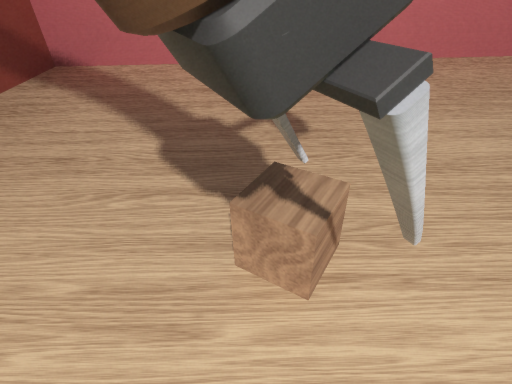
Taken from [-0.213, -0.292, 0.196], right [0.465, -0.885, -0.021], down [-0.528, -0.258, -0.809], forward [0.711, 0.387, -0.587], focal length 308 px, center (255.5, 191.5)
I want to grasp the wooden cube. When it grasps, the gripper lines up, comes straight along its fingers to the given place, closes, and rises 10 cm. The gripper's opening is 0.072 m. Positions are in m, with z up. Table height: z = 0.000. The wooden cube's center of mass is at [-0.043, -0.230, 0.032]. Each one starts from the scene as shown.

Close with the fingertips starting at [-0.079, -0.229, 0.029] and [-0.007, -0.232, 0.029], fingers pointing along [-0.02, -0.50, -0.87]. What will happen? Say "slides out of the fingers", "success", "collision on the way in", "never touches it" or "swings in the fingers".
success

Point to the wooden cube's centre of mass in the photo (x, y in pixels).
[290, 226]

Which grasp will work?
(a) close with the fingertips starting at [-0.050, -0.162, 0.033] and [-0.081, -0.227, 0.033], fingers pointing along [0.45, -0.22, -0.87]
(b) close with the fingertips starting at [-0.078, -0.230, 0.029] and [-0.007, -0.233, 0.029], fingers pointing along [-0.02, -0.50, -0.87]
(b)
